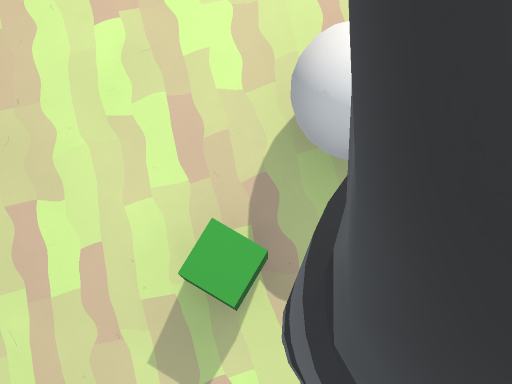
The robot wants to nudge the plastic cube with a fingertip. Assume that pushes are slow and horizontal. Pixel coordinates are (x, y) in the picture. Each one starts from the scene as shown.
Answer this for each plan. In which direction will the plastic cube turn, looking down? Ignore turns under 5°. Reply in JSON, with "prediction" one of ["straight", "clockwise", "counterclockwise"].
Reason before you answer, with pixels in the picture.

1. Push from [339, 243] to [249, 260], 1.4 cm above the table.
Center of mass: [224, 265]
The line of the push goes through the center of mass.
That leaves almost no lever to turn it.
Answer: {"prediction": "straight"}

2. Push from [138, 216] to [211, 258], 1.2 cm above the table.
Center of mass: [224, 265]
The line of the push goes through the center of mass.
That leaves almost no lever to turn it.
Answer: {"prediction": "straight"}

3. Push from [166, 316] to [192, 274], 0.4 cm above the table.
Center of mass: [224, 265]
Looking along the push, its line passes 1.2 cm left of the center of mass.
Pushing on the left turns it clockwise.
Answer: {"prediction": "clockwise"}

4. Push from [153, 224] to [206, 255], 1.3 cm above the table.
Center of mass: [224, 265]
The line of the push goes through the center of mass.
That leaves almost no lever to turn it.
Answer: {"prediction": "straight"}

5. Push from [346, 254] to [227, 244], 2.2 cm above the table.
Center of mass: [224, 265]
Looking along the push, its line passes 0.9 cm right of the center of mass.
Pushing on the right turns it counterclockwise.
Answer: {"prediction": "counterclockwise"}
